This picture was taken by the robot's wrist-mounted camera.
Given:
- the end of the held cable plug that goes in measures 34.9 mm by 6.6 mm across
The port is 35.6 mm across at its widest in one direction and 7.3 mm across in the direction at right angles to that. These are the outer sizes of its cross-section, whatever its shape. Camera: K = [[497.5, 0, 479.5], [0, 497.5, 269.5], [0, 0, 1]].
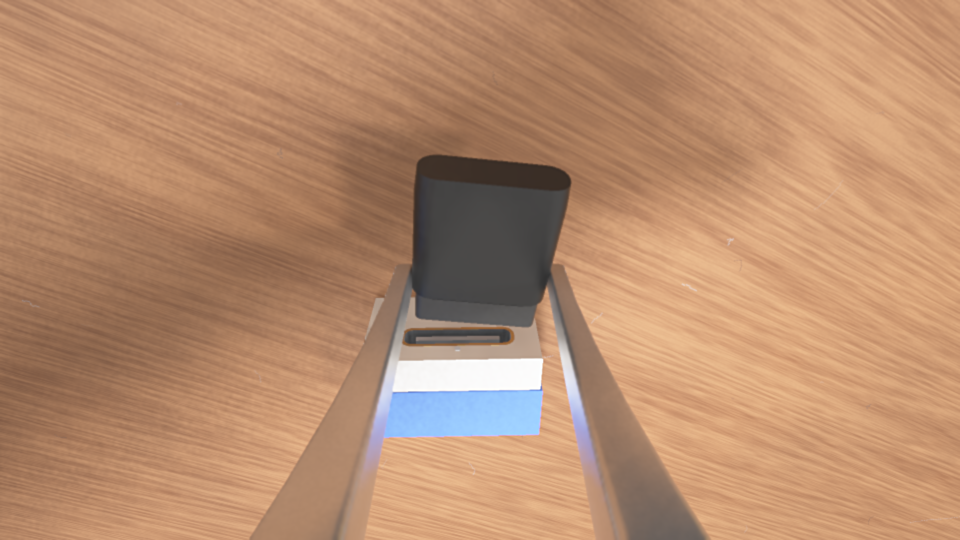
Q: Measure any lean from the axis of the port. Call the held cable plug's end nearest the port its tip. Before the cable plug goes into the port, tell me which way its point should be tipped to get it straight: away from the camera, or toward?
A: Toward

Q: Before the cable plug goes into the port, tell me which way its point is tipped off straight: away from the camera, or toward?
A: Away

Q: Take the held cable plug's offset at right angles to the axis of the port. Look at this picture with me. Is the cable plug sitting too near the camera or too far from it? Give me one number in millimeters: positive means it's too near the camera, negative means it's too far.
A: +12 mm

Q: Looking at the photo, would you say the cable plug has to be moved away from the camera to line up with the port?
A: Yes

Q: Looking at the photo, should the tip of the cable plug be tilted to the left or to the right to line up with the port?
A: To the right.

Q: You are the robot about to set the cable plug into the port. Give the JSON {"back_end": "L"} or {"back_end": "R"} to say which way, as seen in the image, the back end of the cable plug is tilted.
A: {"back_end": "R"}

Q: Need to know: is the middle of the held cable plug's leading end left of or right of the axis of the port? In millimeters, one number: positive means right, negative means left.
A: +5

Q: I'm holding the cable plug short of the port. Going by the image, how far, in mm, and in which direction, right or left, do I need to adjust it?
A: 5 mm, left

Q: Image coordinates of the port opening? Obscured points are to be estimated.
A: (457, 336)

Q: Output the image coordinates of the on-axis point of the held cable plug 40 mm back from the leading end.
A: (490, 202)

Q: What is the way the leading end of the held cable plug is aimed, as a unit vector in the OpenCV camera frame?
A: [-0.10, 0.75, 0.65]

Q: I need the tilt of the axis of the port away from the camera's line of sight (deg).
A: 51 degrees

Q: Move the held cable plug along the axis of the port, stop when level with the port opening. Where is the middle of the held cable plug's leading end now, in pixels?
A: (474, 360)

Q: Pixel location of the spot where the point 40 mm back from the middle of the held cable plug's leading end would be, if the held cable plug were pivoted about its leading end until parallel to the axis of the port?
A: (473, 189)
